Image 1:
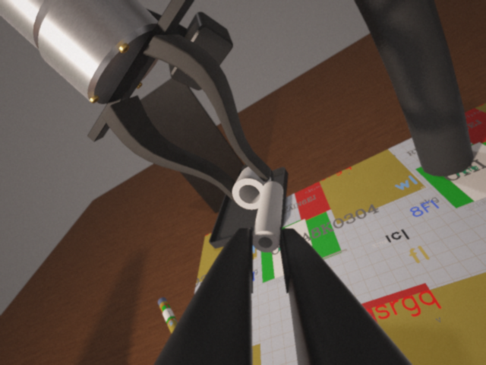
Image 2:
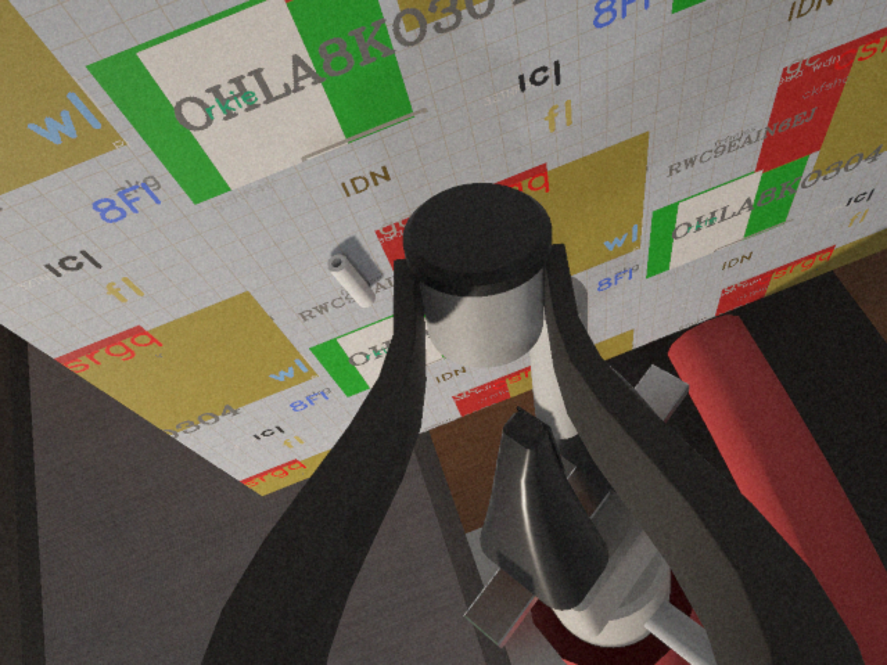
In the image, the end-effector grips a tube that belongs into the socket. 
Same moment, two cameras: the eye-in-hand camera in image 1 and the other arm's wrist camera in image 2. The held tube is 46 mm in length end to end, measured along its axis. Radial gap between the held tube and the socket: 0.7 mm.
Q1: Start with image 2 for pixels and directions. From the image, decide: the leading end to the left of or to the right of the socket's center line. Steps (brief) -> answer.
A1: Leading end at [555, 297], socket at [485, 322]
Gap along the axis ≈ 2.1 mm
Pushed straight in, it lands at [556, 289]
Its miss has a component of 72.1 px to the right
Scale that way ≈ 5.34 px/mm
Offset = 72.1 / 5.34 = 13.5 mm
So: Right
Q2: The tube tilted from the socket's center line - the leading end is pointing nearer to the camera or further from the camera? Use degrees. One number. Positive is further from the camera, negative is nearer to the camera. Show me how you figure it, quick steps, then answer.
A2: Leading end at [555, 297]
30 mm back along its center line: [559, 381]
If it were straight, that would be at [554, 388]
The difference has a component of 6.2 px further from the camera
At about 3.63 px/mm, that's 6.2 / 3.63 = 1.7 mm
Its tail end leans asin(1.7 / 30) = 3° that way, so its leading end points nearer to the camera
So: -3
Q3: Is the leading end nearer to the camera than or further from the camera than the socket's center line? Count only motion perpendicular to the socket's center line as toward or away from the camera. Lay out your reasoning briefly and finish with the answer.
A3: Image 2: leading end at [555, 297], socket at [485, 322]
Image 1: leading end at [272, 190], socket at [249, 194]
Let g be the gap along the axis, d the offset away from image 2's camera, and s the offset to the right in image 2
s ≈ 13.5 mm
In image 2 it looks -3.5 mm out along the axis: 0.66 g - 0.75 d + 0.06 s = -3.5
In image 1 it looks 11.7 mm across the axis (right is positive): 0.94 d + 0.34 s = 11.7
Solving: g = 2.1 mm, d = 7.6 mm
So: Further
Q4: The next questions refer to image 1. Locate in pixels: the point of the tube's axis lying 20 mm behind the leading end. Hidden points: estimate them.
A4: [270, 209]
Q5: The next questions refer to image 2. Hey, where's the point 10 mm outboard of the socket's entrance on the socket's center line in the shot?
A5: [488, 355]
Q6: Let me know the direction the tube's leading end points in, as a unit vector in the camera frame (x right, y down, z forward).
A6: [-0.15, -0.60, -0.79]
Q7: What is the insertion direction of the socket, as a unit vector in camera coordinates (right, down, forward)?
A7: [-0.10, -0.64, -0.76]
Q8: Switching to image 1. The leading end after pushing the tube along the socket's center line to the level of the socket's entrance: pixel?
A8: [273, 188]
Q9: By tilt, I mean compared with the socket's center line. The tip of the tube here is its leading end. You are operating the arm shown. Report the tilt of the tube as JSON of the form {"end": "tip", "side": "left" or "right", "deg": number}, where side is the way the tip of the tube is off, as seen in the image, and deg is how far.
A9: {"end": "tip", "side": "left", "deg": 4}
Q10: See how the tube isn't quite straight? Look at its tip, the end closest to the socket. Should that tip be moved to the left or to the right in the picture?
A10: Right
